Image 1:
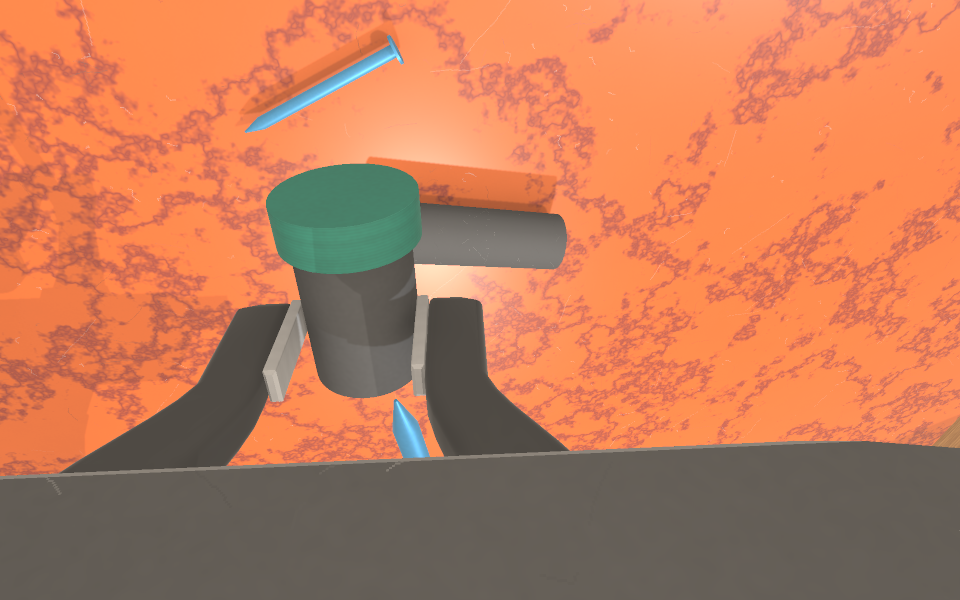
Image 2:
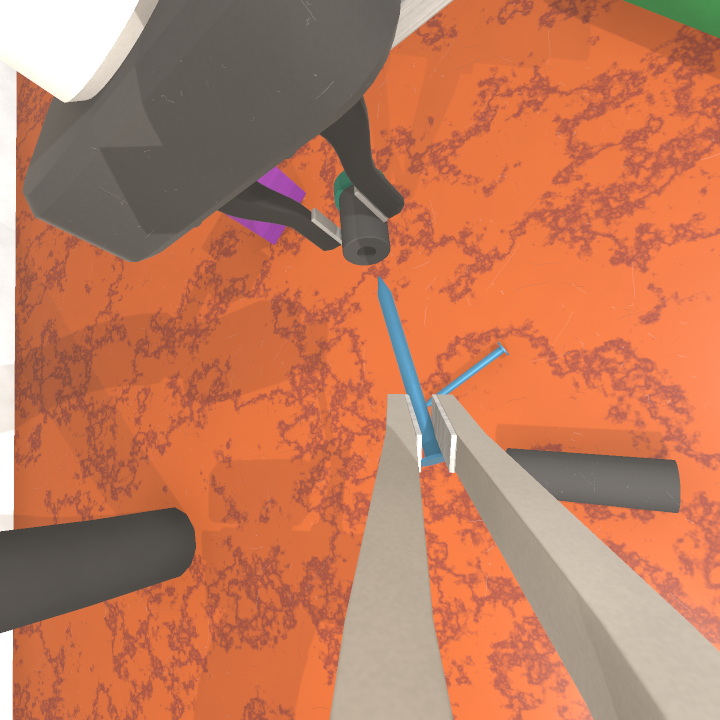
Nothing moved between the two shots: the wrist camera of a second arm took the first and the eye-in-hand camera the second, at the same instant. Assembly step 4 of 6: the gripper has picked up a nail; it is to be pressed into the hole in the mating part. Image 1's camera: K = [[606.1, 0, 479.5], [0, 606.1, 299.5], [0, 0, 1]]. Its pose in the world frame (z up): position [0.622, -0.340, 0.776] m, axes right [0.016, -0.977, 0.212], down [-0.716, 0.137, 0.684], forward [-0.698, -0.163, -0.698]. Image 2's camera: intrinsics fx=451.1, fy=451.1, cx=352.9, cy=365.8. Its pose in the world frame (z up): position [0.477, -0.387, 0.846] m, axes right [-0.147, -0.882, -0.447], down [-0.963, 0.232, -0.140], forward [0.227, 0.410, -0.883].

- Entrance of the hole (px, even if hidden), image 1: (370, 363)
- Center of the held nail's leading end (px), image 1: (395, 400)
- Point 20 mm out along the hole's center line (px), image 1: (384, 449)
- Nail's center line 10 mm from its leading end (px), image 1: (409, 437)
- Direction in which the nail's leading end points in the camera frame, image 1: [-0.16, -0.76, -0.62]
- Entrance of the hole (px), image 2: (366, 252)
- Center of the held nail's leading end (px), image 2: (379, 276)
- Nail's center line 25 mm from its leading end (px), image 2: (399, 342)
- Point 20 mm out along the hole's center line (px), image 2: (371, 303)
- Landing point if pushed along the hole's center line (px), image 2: (376, 251)
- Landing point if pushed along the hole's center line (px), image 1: (389, 354)
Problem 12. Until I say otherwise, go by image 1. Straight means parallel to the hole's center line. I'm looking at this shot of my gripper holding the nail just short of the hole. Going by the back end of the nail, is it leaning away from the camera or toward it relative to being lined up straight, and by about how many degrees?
Away from the camera, 2.3°
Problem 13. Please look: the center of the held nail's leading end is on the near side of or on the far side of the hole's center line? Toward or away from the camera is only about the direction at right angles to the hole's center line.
Far side
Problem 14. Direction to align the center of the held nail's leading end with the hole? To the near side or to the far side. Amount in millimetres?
1.4 mm to the near side
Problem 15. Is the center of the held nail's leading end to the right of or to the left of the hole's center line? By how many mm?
3.0 mm right
